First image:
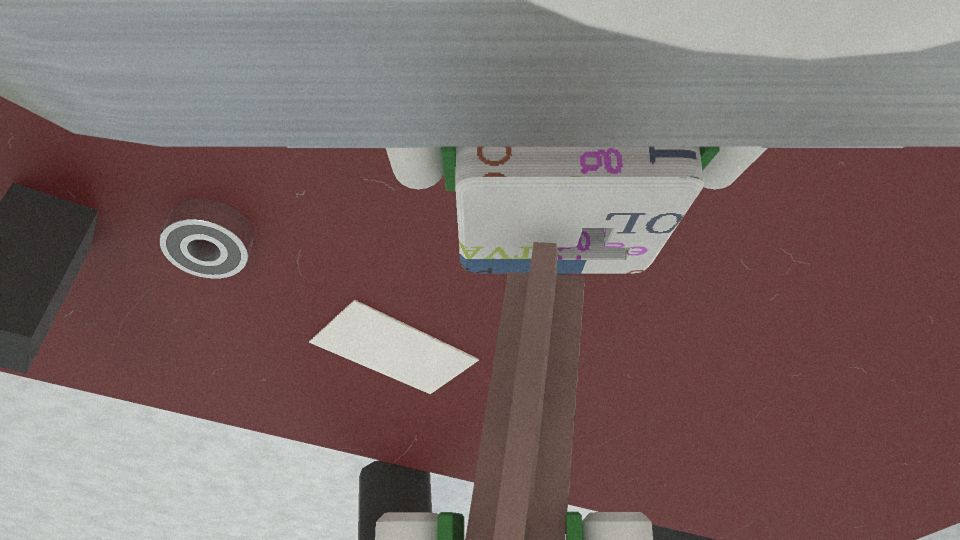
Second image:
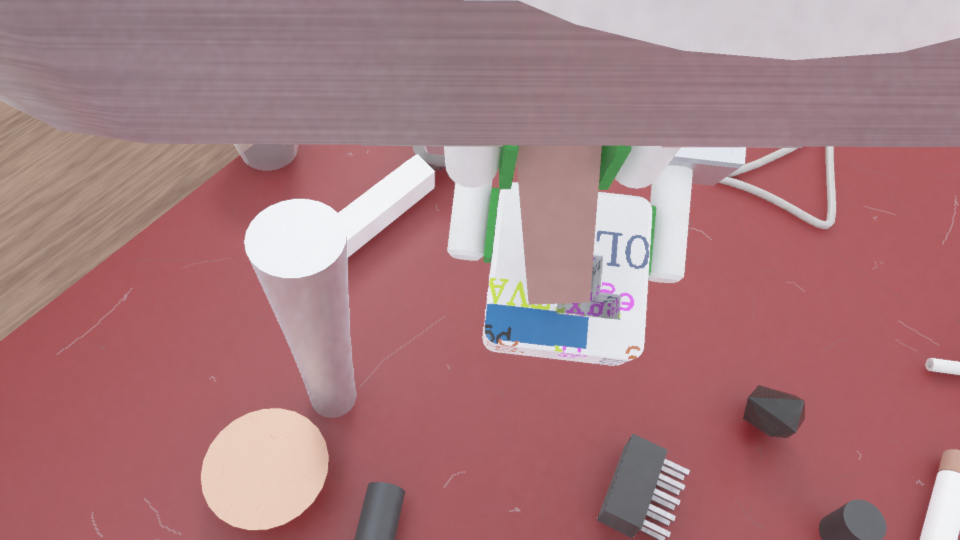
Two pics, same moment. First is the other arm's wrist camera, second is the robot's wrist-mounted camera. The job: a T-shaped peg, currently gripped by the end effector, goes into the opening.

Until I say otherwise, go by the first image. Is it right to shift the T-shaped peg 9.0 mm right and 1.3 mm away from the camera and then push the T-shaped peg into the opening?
Not yet. Swing the T-shaped peg's rear end 6° right and 18° away from the camera, pivoting on its tip. Roll it 7° clockwise, as seen from its rear end. Then make that move, and guide it straight in.
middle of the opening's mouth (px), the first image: [591, 244]
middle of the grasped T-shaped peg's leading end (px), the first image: [545, 267]
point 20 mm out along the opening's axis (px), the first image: [597, 345]
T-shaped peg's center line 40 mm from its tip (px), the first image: [521, 467]
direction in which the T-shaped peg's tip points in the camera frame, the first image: [0.15, -0.79, 0.60]
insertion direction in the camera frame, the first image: [0.00, -0.94, 0.34]
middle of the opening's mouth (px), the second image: [590, 285]
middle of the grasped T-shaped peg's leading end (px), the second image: [557, 277]
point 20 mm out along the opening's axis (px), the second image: [605, 267]
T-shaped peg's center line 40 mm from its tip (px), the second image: [556, 178]
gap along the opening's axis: 4.7 mm
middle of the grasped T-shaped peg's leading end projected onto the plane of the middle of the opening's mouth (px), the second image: [555, 281]
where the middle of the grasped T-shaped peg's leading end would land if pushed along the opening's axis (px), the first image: [544, 244]
